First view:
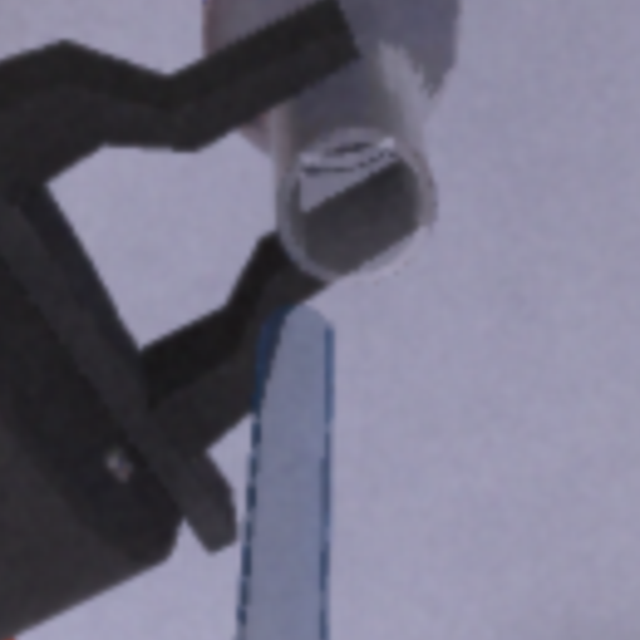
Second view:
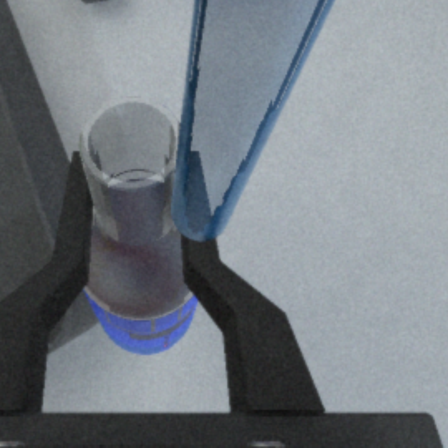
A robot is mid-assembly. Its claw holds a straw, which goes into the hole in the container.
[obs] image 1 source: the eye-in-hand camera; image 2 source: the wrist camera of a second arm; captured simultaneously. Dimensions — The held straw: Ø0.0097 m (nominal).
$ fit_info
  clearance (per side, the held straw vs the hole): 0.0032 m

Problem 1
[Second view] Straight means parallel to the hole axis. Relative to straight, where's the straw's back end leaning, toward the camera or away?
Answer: It's leaning toward the camera.
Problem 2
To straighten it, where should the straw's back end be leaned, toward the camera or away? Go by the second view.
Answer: It should be leaned away from the camera.
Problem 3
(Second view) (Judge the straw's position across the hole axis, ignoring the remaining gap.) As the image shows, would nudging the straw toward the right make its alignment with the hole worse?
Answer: Yes
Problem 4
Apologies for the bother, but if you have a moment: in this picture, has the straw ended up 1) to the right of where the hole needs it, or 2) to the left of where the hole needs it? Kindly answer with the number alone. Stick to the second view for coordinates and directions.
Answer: 1
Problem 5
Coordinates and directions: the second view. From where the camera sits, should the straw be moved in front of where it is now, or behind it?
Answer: behind
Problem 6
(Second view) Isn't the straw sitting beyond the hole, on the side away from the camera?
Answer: No
